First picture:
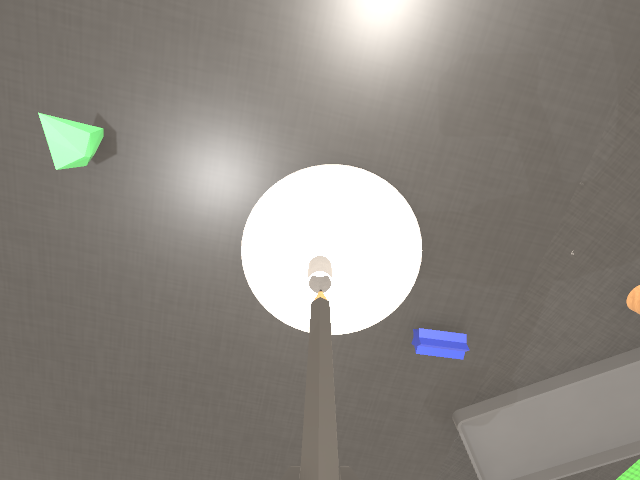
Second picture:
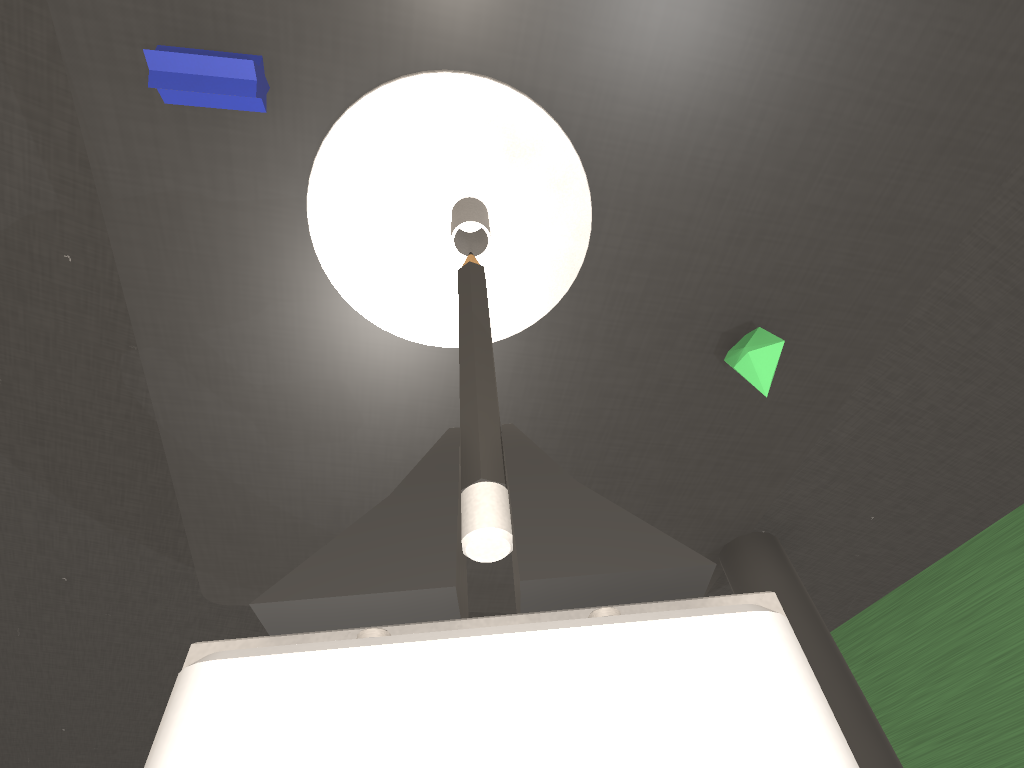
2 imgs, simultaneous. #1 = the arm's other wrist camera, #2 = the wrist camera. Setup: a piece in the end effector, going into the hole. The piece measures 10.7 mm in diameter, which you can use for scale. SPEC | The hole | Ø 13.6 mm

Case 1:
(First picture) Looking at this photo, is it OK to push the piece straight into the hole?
Yes. It's lined up and straight, so slide it straight in.

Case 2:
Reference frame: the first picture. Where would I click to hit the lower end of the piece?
(320, 290)

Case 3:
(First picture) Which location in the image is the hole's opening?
(320, 283)

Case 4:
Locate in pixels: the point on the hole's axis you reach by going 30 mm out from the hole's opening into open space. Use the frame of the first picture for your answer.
(319, 308)

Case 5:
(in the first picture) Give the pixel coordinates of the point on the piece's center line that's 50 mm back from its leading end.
(320, 345)

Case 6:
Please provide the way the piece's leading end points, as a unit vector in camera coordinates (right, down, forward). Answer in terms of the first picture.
[0.00, -0.29, 0.96]

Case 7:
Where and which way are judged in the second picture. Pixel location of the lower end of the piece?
(470, 253)

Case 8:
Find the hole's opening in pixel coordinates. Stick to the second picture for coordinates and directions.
(471, 240)

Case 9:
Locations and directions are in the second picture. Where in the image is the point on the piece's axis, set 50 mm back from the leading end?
(474, 321)

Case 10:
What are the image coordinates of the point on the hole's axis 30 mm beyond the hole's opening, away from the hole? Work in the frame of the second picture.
(473, 274)

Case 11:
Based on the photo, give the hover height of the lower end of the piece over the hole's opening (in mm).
10.3 mm

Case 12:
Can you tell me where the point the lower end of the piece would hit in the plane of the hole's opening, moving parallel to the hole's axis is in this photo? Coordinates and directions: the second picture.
(470, 242)

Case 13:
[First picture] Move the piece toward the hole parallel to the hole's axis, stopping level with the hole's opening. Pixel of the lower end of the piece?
(320, 282)

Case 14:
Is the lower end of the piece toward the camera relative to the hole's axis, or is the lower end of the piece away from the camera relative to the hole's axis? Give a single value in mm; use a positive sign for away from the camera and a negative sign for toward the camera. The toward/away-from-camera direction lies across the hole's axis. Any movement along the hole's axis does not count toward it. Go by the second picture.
0.6
